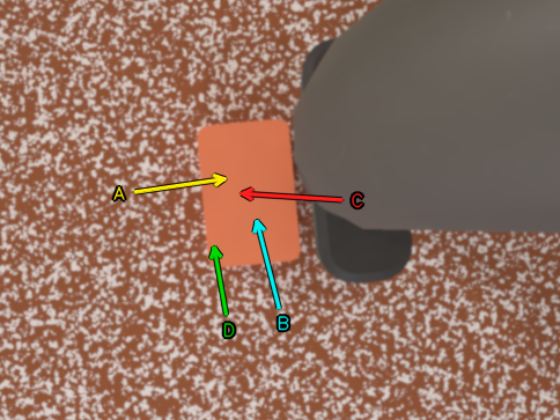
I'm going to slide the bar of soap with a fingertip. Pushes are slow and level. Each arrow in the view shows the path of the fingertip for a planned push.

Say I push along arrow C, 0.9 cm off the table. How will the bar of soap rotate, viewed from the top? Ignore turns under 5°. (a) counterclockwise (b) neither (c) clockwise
b

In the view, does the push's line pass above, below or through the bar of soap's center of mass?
Through it

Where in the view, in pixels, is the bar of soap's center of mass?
(249, 194)

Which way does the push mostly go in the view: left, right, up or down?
left
